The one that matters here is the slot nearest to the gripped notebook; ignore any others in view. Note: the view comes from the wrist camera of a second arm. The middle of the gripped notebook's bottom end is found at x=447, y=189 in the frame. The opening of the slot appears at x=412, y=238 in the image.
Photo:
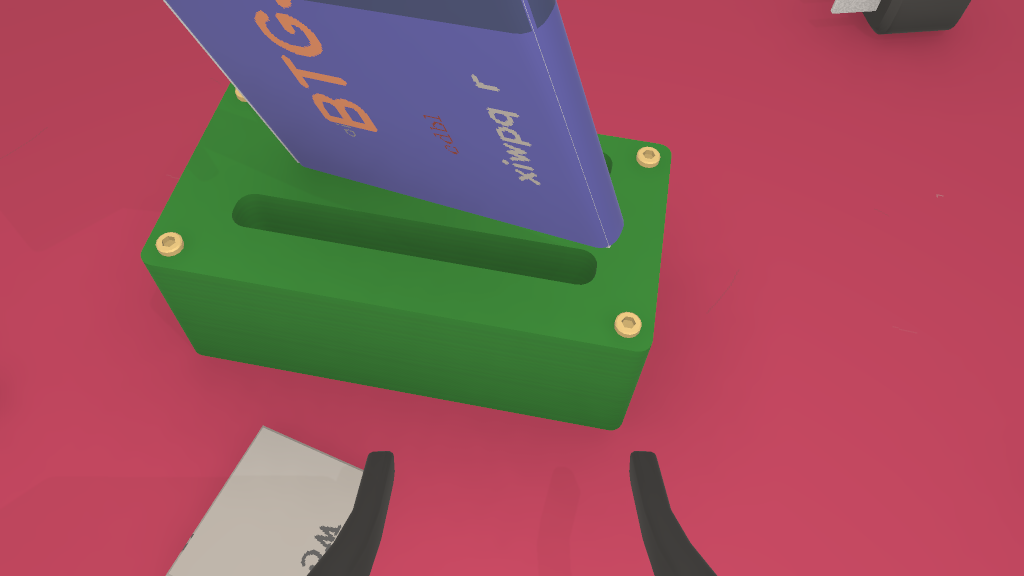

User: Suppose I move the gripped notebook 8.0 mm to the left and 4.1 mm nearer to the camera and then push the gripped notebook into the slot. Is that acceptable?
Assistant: No. Tilt the gripped notebook's rear end 18.7 deg to the right, pivoting on its lower end. Twist it 16.9 deg anticlockwise, as seen from its rear end. Then make that move, and push it straight in.
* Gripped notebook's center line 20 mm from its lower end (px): x=411, y=129
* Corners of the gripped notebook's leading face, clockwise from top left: x=315, y=140, x=624, y=219, x=609, y=249, x=299, y=164
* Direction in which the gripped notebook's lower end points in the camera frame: [0.28, 0.47, 0.84]
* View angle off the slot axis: 36.5 deg
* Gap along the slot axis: 11.0 mm
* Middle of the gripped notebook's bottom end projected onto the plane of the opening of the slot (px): x=448, y=220
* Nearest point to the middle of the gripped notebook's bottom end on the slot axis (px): x=409, y=206
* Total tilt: 18.8 deg
